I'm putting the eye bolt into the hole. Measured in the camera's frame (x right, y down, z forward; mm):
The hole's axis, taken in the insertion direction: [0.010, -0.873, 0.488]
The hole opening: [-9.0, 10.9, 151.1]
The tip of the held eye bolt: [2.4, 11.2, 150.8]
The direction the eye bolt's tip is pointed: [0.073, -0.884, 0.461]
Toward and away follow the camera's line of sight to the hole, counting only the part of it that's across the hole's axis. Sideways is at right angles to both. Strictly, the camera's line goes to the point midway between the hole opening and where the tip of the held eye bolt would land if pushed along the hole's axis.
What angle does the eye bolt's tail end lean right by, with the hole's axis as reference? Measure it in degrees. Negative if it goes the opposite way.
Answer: -4
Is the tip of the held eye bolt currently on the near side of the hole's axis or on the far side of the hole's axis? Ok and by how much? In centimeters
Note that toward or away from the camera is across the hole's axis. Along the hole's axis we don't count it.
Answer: 0.05 cm to the near side
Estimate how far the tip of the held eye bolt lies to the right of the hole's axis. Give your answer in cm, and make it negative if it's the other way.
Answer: +1.14
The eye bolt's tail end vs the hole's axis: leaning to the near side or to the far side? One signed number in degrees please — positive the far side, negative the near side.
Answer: +2
